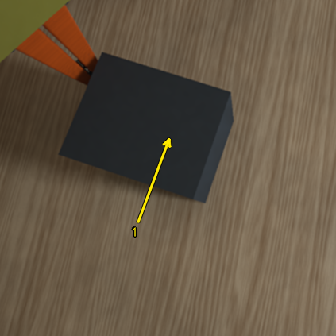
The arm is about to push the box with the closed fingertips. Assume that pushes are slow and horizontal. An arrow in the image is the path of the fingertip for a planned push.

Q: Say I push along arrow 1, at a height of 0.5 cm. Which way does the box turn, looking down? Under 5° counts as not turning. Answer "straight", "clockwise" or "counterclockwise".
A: straight

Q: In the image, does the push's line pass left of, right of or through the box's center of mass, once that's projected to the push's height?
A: Through it

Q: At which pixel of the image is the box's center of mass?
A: [158, 135]

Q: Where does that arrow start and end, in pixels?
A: From [138, 221] to [169, 139]
